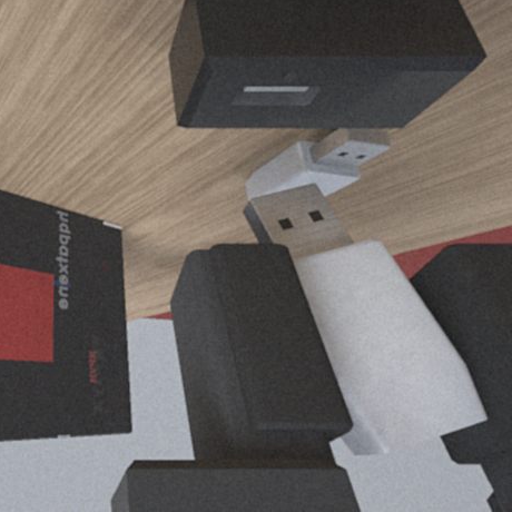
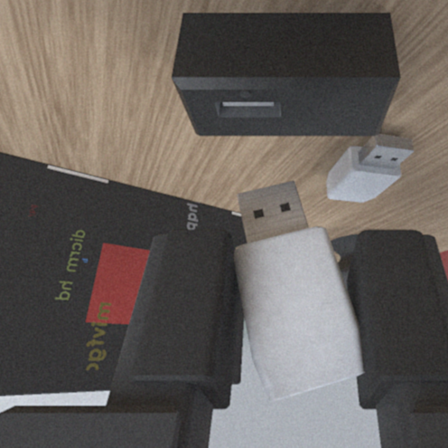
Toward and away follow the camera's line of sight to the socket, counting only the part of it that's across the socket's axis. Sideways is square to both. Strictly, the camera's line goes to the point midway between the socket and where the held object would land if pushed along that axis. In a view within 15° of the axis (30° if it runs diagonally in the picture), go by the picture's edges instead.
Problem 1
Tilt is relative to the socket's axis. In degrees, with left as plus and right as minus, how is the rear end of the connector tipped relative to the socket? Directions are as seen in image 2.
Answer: -14°
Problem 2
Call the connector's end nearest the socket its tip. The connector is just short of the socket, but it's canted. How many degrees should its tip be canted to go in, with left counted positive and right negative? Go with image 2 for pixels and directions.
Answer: -14°
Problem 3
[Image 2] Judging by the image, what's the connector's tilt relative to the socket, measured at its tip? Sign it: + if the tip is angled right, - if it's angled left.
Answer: -14°
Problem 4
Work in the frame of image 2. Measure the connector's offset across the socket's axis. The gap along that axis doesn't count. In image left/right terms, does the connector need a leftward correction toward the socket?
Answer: Yes
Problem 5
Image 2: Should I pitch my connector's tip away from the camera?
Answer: No.
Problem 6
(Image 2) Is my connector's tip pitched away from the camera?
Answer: Yes.
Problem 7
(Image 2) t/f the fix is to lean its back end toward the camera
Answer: false
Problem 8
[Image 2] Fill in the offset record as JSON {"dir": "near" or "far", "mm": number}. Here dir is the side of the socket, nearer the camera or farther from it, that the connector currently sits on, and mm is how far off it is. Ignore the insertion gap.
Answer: {"dir": "far", "mm": 12}
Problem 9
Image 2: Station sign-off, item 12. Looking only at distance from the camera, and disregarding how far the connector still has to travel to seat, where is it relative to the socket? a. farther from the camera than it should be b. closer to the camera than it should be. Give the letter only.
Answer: a
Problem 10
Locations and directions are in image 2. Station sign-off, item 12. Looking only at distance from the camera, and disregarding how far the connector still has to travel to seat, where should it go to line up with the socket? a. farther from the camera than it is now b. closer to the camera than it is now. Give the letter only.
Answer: b
